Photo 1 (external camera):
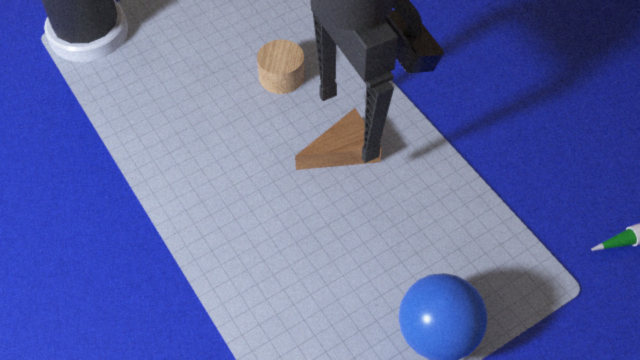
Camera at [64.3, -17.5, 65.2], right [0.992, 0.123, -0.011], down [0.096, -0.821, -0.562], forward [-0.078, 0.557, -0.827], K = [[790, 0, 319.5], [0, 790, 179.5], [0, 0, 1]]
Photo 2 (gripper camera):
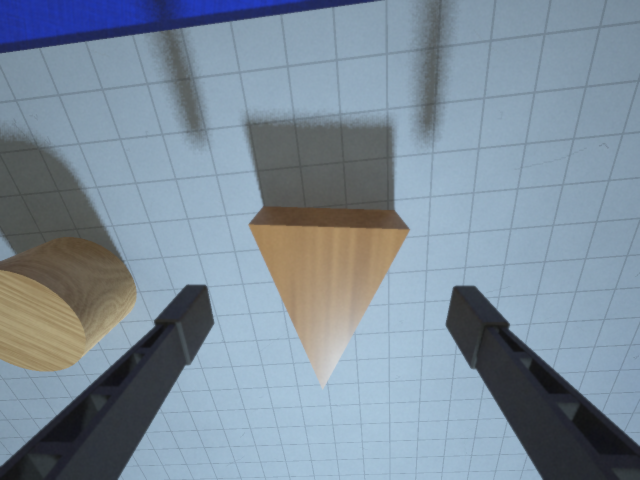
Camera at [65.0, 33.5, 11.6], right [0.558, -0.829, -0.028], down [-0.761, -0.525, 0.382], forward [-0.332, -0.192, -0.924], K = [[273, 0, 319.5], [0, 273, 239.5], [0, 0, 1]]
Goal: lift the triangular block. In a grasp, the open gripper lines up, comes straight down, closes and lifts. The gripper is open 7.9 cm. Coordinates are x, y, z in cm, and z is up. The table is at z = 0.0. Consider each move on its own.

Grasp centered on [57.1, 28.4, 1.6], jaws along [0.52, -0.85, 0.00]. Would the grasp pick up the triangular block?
Yes.

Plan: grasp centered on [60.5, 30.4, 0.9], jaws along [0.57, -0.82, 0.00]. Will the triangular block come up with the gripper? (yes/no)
yes

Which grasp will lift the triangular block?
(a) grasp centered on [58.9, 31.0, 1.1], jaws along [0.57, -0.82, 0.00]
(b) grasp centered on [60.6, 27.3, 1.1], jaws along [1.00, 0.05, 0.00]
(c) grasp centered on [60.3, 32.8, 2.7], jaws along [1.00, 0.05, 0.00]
(a)

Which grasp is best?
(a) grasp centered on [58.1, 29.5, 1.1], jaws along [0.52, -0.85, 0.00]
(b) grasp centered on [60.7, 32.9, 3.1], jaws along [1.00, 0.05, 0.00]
(a)
